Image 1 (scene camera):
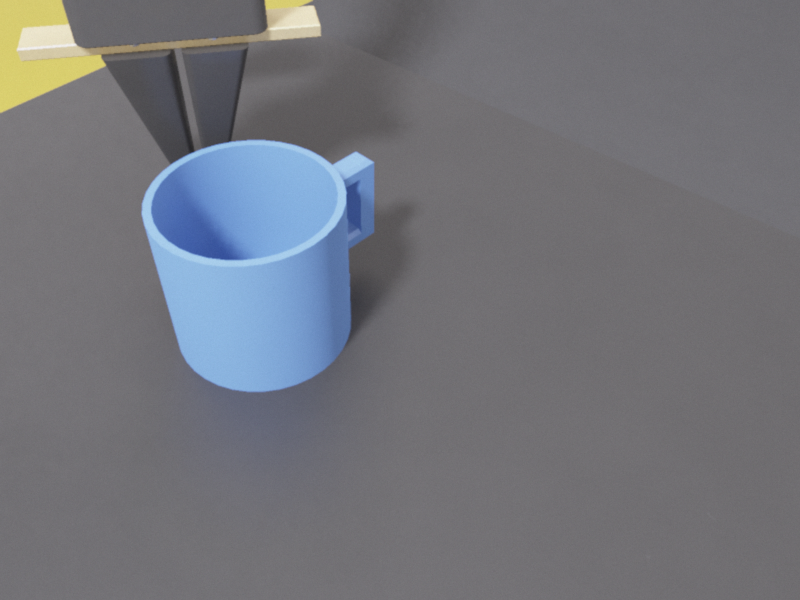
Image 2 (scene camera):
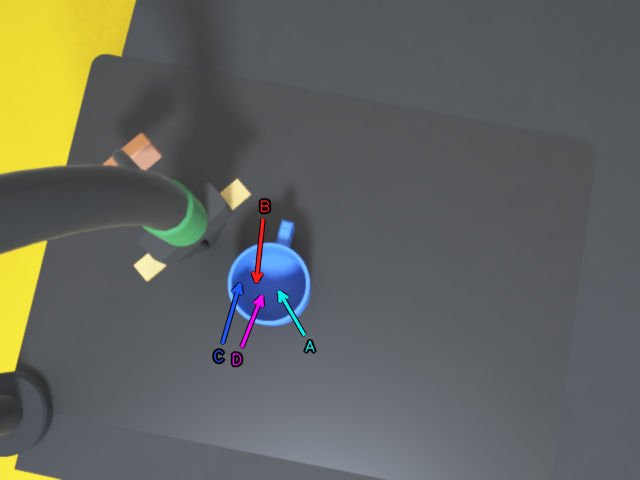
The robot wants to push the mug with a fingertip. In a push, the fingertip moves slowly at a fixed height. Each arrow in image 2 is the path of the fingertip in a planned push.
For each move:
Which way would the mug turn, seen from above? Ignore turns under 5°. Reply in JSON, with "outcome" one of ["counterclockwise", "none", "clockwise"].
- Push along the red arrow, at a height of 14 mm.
{"outcome": "counterclockwise"}
